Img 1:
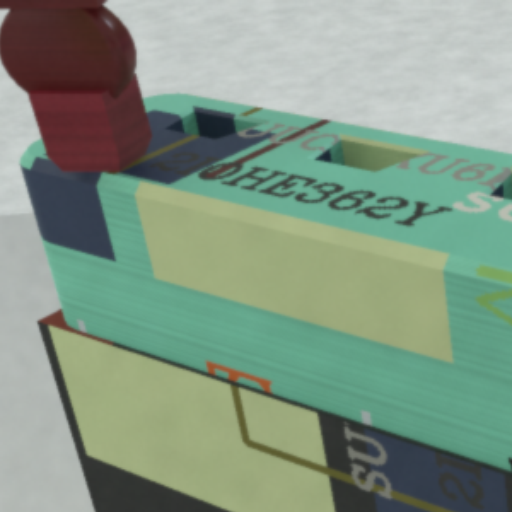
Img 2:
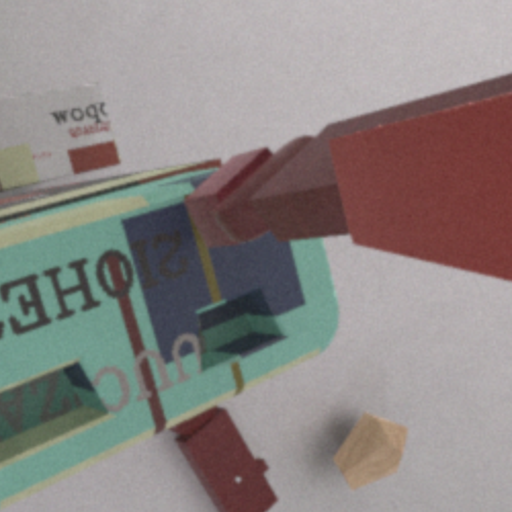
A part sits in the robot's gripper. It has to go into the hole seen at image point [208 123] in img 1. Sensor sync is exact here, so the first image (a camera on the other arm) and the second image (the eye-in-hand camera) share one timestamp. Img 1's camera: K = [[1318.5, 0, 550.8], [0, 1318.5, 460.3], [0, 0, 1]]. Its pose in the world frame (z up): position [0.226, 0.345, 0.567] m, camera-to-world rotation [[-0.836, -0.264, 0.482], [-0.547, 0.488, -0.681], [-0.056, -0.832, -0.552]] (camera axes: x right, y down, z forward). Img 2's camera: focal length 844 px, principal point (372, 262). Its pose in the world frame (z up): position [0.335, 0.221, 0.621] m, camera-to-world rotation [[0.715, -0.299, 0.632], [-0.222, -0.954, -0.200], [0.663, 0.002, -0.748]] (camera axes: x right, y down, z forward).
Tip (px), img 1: (99, 162)
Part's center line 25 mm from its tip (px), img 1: (57, 17)
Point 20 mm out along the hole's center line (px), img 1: (186, 12)
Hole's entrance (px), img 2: (238, 327)
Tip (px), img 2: (215, 199)
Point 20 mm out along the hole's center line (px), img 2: (303, 334)
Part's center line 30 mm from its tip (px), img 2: (312, 179)
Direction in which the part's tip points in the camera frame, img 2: [-0.64, 0.04, 0.77]
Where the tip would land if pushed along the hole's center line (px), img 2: (214, 199)
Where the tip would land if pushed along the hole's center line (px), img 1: (100, 164)
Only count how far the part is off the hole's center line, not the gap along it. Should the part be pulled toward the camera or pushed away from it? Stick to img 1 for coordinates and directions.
pushed
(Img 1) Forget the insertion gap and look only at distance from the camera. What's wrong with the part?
Too close to the camera.
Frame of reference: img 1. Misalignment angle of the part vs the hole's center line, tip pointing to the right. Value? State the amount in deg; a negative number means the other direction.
2
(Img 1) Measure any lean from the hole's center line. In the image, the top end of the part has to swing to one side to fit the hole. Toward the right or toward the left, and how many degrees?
Toward the right, 2°
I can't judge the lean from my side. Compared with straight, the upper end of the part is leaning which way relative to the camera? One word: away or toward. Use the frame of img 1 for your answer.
toward
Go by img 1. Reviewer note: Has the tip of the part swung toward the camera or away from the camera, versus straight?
The tip has swung 3° away from the camera.
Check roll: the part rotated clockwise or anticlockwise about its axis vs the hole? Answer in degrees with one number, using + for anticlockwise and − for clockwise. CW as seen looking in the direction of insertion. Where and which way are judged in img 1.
23
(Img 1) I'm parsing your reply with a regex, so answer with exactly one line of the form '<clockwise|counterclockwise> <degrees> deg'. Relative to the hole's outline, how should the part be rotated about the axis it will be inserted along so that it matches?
clockwise 23 deg
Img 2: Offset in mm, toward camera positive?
5.4 mm
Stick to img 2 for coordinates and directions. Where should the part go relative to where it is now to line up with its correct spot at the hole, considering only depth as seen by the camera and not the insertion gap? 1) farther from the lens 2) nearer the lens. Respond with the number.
1
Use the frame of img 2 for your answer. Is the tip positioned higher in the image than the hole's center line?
Yes
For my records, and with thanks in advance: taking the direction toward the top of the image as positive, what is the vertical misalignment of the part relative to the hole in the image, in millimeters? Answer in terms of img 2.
+23.3 mm
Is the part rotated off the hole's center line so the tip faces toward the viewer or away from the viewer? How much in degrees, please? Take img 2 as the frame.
Away, 2 deg
